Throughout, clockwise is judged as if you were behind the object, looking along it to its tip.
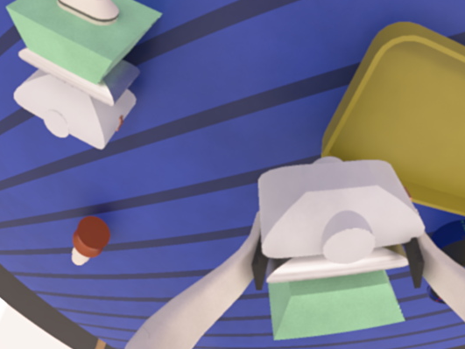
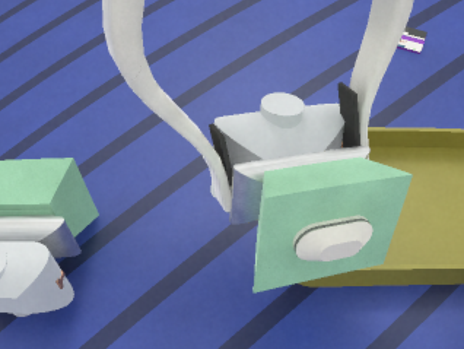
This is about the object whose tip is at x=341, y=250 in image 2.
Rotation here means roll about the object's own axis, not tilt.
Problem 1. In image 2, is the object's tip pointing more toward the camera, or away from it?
Toward
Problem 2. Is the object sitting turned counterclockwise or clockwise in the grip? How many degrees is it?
Counterclockwise, 11 degrees
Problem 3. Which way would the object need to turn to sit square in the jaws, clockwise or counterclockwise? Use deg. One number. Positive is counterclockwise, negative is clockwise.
-11
